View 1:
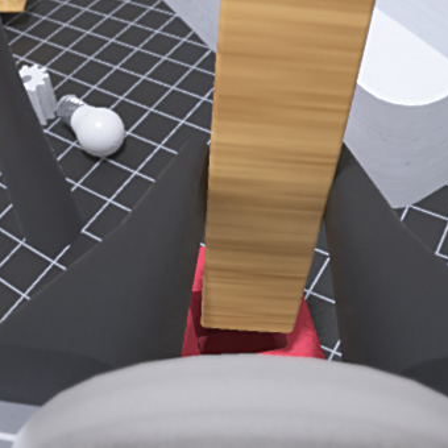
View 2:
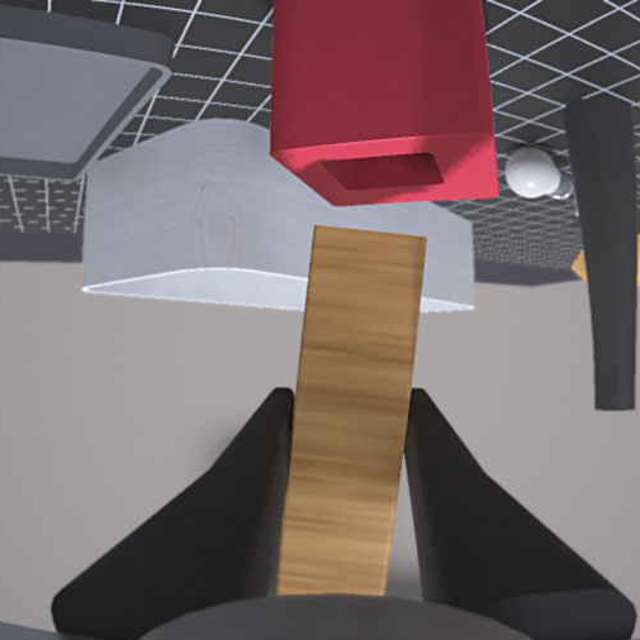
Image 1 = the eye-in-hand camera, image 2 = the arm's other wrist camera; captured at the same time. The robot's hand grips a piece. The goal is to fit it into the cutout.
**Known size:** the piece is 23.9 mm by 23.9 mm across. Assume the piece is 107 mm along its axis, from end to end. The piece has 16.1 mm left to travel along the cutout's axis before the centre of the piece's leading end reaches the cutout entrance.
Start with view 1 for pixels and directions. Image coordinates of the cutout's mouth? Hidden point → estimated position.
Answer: (236, 319)

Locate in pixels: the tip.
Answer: (248, 292)

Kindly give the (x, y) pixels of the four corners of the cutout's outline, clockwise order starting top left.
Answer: (187, 292), (267, 276), (289, 346), (202, 365)

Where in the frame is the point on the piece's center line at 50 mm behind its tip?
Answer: (268, 161)

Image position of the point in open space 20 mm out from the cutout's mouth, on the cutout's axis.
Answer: (232, 282)

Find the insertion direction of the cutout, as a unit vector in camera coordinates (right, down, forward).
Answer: [0.02, 0.76, 0.65]

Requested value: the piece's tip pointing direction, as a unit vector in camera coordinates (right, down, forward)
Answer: [-0.10, 0.78, 0.62]

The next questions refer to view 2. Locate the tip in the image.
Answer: (369, 239)

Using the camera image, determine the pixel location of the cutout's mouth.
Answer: (386, 173)

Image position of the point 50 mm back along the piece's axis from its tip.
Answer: (345, 458)

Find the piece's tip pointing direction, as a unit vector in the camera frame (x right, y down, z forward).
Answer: [0.11, -0.99, -0.01]

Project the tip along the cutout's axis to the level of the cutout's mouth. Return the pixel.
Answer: (368, 172)

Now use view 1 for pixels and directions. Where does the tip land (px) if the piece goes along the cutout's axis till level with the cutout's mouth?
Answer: (250, 321)

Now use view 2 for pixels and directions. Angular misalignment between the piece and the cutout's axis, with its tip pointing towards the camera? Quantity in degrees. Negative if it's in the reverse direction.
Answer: 2

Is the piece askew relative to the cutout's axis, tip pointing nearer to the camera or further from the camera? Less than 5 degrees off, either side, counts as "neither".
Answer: neither

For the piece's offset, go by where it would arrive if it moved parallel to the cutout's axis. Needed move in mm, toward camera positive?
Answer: -0.7 mm

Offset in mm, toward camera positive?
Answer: 0.7 mm

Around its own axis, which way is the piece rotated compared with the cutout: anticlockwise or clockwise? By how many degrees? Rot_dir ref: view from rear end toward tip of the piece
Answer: clockwise, 14 degrees

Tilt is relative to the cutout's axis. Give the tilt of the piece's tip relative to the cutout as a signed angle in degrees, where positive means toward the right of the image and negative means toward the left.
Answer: +7°

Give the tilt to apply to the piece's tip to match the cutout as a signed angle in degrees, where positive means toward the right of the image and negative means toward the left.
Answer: -7°

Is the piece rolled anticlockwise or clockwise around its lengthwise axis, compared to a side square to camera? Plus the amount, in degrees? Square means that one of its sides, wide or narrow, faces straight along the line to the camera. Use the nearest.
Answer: 0 degrees

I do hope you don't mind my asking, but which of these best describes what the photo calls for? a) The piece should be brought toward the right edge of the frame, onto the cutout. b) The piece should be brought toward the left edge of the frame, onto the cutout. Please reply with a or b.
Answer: a
